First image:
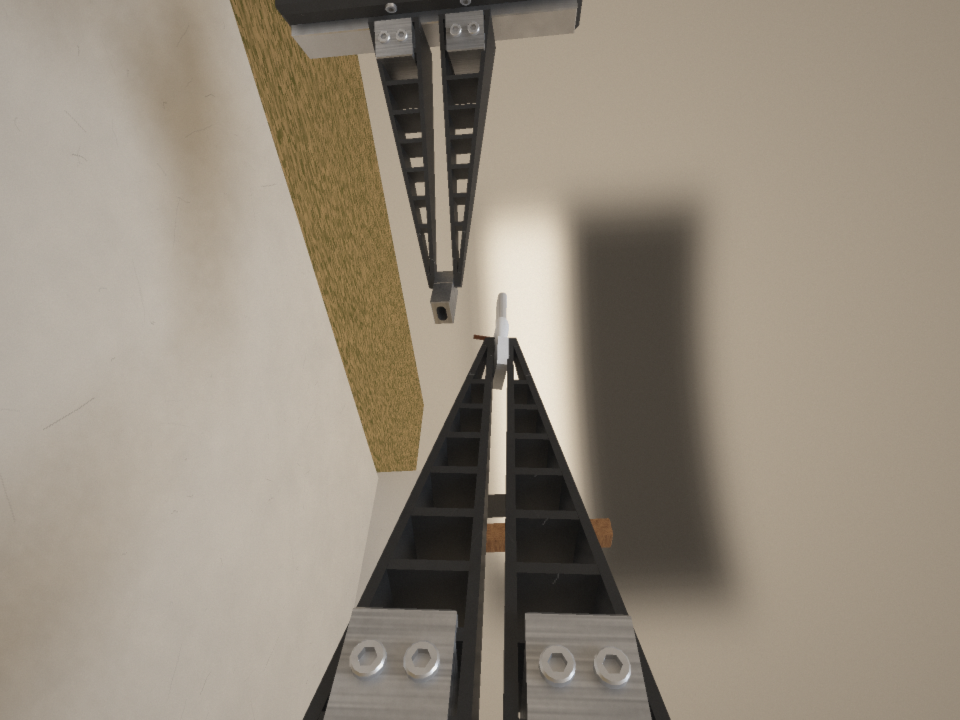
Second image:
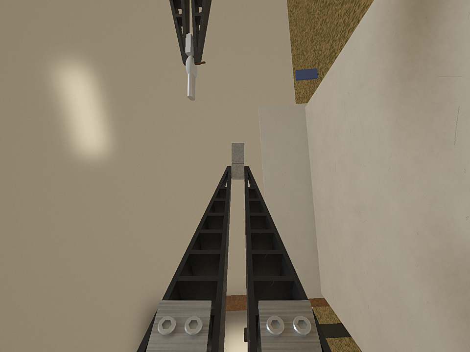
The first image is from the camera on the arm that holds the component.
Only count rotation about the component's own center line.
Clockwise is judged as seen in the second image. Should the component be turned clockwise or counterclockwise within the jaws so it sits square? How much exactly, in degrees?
10 degrees clockwise
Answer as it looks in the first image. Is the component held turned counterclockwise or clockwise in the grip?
clockwise
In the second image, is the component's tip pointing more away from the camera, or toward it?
toward
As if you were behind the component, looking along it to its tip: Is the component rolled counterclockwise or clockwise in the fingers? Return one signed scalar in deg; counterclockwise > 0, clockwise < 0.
-10
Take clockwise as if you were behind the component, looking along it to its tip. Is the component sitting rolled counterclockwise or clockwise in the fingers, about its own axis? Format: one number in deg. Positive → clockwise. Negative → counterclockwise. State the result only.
10
